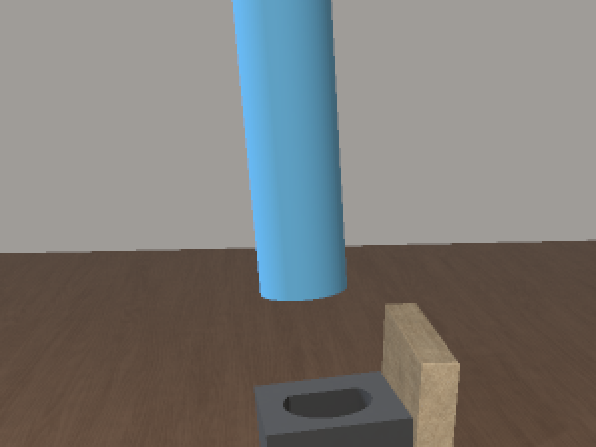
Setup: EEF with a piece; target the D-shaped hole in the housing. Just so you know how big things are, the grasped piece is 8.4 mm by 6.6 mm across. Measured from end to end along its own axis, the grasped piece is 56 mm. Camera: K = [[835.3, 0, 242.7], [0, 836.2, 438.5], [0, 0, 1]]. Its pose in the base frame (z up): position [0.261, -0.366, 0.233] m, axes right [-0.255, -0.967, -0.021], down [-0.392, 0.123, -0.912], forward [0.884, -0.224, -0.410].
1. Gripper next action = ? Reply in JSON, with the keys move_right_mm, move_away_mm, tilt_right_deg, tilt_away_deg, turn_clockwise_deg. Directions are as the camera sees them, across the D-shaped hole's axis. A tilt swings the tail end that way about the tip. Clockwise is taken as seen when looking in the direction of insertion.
{"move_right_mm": 1.6, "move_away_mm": 0.2, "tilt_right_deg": 0, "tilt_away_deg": 0, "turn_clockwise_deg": 3}
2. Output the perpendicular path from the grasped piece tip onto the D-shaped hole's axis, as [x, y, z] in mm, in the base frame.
[-0.3, -1.6, 0.1]
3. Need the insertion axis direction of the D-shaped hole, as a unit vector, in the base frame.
[-0.03, -0.08, -1.00]
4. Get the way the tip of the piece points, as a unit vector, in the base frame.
[-0.03, -0.08, -1.00]
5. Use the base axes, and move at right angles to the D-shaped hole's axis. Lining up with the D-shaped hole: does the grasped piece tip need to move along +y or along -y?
-y
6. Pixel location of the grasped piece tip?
x=303, y=289
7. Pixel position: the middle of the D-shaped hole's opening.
x=327, y=401
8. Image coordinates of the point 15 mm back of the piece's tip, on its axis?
x=291, y=126
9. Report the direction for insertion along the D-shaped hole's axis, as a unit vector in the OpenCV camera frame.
[0.10, 0.91, 0.40]
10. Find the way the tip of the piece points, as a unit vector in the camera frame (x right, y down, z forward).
[0.10, 0.91, 0.40]
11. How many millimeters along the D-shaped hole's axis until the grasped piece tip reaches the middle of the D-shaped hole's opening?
12 mm
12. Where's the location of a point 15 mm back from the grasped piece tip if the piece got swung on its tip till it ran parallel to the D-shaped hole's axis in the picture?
x=291, y=126
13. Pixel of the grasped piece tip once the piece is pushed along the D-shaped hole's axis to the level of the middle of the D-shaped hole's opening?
x=312, y=403
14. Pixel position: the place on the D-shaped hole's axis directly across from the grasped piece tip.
x=319, y=287
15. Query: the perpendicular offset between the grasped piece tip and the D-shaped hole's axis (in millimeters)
2
